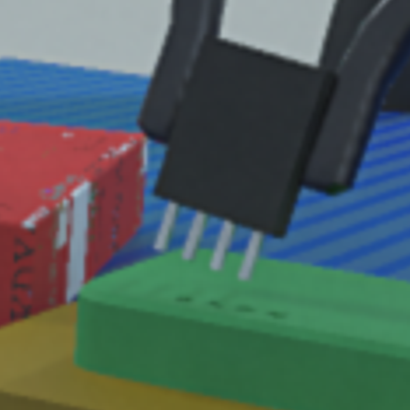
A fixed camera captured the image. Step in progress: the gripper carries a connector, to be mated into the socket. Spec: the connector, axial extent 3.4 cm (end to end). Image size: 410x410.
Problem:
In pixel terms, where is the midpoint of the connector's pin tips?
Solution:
(201, 264)

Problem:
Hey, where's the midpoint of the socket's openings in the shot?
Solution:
(230, 306)

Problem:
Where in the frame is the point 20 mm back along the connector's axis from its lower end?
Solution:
(242, 141)

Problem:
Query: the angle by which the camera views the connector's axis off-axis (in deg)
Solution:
87°

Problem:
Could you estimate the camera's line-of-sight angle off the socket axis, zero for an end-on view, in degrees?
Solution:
77°

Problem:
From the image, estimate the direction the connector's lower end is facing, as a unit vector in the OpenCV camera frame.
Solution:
[-0.31, 0.94, 0.15]

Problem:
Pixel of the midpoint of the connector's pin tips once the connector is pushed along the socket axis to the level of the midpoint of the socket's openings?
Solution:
(200, 282)

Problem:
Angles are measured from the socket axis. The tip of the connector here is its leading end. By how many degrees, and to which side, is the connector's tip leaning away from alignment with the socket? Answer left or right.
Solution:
14 degrees, left

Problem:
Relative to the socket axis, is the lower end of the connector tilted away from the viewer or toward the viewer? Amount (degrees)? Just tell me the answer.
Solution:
Toward, 9°

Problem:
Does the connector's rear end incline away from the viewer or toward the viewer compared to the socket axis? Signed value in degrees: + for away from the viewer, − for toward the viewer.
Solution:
9

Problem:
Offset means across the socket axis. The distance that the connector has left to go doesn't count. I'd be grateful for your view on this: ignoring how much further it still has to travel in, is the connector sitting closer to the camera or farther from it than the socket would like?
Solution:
farther

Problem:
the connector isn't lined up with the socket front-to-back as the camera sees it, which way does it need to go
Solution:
forward, toward the camera
